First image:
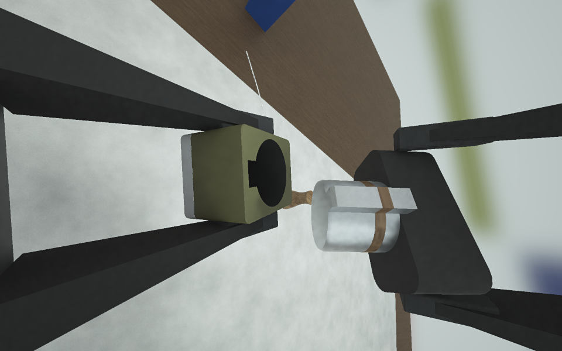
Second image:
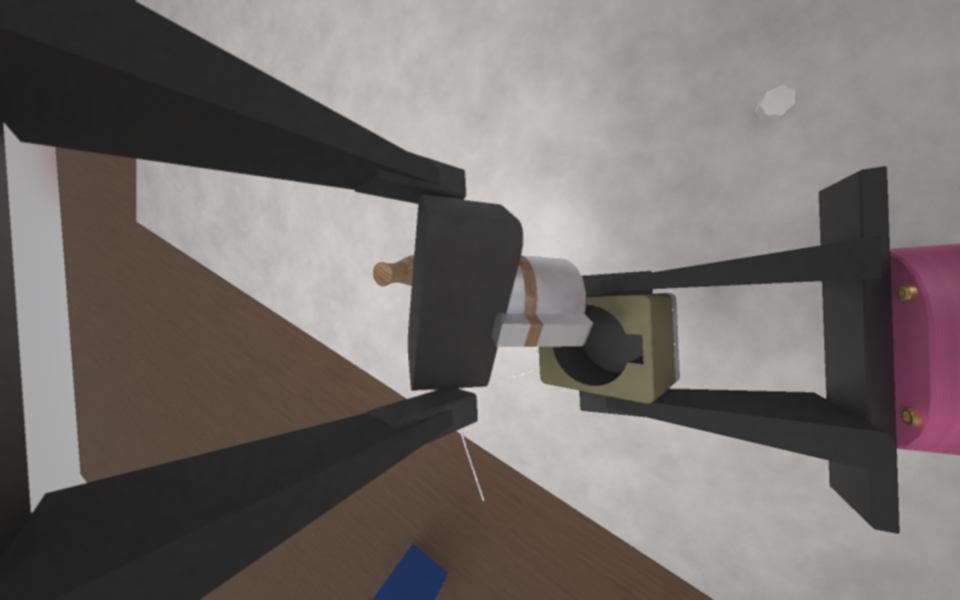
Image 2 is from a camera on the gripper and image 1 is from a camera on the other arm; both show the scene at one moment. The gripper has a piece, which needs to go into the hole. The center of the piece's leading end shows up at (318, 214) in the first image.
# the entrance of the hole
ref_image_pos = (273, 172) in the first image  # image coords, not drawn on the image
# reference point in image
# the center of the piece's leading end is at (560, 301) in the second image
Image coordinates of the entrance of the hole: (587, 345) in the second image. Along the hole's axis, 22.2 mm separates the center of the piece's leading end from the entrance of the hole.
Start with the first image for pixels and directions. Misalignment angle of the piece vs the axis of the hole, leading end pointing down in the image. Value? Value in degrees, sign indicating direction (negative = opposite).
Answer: -2
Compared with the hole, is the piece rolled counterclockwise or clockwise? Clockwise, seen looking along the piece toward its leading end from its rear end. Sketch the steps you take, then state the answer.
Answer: Across its leading end, its midline runs from (315, 185) to (321, 248)
Matched to the hole, that would run from (319, 181) to (316, 246)
So it's rolled about 32° clockwise
Final answer: Clockwise
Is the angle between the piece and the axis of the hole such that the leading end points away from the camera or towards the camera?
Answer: Towards
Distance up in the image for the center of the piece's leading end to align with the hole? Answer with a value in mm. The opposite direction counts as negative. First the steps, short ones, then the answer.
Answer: Leading end at (318, 214), hole at (273, 172)
Gap along the axis ≈ 22.2 mm
Pushed straight in, it lands at (272, 211)
Its miss has a component of 38.8 px down in the image
Scale that way ≈ 2.05 px/mm
Offset = 38.8 / 2.05 = 18.9 mm
Final answer: 18.9
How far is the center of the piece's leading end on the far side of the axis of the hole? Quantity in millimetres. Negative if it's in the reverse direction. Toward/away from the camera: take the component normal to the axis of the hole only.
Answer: -0.2
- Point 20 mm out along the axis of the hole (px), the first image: (312, 171)
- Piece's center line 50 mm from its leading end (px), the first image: (428, 217)
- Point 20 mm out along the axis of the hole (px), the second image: (560, 353)
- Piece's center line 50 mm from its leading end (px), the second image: (417, 297)
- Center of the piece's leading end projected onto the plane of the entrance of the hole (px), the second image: (590, 298)
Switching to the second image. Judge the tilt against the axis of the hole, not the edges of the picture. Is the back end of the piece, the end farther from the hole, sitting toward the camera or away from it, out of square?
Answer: Away from it
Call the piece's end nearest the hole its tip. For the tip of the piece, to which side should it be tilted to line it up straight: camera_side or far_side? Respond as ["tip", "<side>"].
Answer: ["tip", "far_side"]
